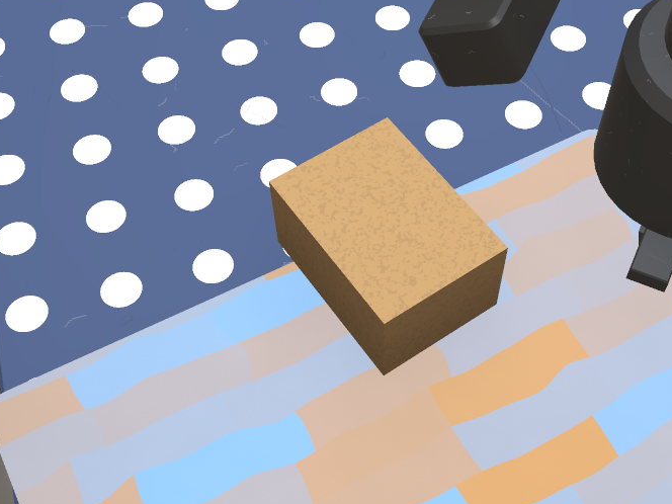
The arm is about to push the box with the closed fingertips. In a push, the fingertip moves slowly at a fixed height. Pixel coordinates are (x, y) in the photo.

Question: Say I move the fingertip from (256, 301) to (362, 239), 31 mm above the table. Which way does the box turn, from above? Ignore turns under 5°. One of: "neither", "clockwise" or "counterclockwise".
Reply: neither
